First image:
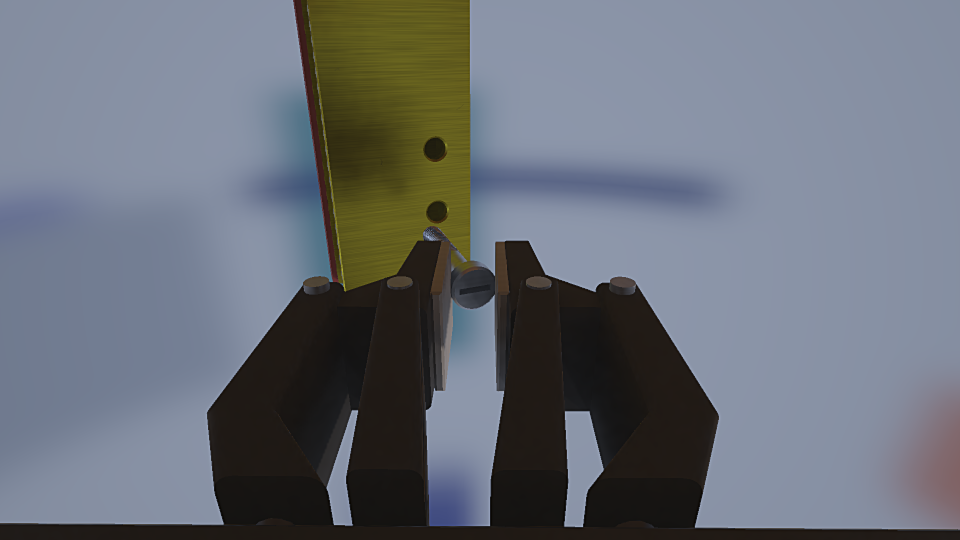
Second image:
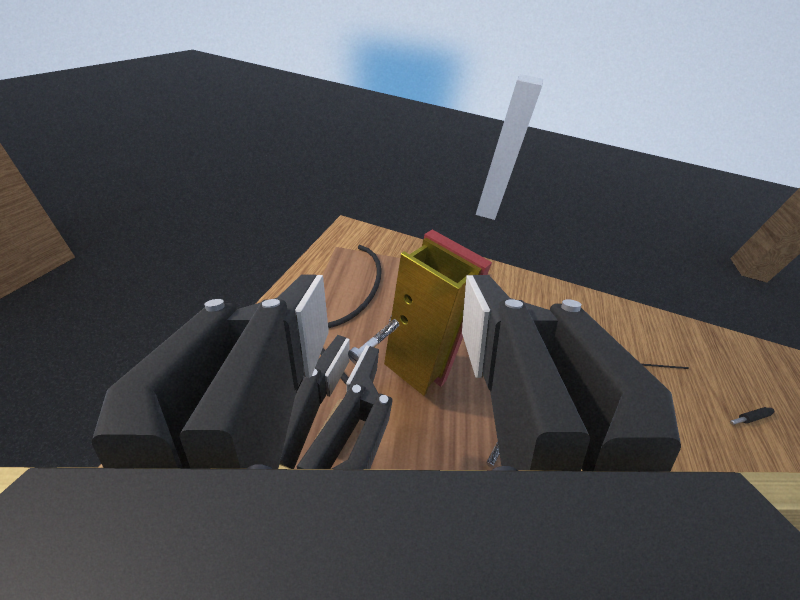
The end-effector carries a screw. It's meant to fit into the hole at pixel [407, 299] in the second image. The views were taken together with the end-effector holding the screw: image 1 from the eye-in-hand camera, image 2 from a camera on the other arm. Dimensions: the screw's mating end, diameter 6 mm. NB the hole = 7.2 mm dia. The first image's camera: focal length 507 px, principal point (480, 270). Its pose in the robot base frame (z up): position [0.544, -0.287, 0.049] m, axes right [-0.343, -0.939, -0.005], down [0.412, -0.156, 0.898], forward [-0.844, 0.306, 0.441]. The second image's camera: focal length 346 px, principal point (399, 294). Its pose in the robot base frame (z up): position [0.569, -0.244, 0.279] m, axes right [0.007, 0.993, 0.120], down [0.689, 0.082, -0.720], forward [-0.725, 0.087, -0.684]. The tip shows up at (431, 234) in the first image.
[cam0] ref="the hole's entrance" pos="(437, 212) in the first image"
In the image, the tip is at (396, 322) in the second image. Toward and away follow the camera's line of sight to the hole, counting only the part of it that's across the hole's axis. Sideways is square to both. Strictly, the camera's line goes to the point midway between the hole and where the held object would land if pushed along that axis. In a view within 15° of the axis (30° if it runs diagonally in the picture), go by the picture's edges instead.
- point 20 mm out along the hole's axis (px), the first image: (455, 232)
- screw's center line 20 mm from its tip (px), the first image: (451, 258)
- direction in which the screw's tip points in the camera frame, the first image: [-0.34, -0.39, 0.86]
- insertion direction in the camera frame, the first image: [-0.35, -0.41, 0.84]
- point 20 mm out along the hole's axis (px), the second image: (389, 313)
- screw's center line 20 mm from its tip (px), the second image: (376, 340)
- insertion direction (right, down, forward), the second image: [0.64, -0.47, 0.61]
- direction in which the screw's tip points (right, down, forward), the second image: [0.64, -0.50, 0.59]
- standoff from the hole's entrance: 22.2 mm
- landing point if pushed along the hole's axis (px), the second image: (416, 306)
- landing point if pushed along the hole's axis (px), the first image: (413, 211)
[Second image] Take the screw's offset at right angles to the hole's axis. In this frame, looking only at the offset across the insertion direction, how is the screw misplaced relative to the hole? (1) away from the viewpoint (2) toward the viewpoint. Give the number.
2
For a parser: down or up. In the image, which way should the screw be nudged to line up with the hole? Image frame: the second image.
up
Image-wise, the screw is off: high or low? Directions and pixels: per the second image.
Low
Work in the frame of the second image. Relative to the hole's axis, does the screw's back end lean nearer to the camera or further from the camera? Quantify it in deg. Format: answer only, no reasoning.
further, 1 degree
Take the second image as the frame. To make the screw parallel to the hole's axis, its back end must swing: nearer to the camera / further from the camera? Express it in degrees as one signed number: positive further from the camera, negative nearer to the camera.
-1
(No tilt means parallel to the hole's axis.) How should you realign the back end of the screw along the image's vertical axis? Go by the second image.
Tilt it up
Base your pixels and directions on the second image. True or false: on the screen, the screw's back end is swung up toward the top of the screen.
False
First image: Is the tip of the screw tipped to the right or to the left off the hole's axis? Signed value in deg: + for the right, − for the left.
1
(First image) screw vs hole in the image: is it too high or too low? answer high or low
high
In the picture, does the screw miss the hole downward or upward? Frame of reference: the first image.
It misses upward in the picture.
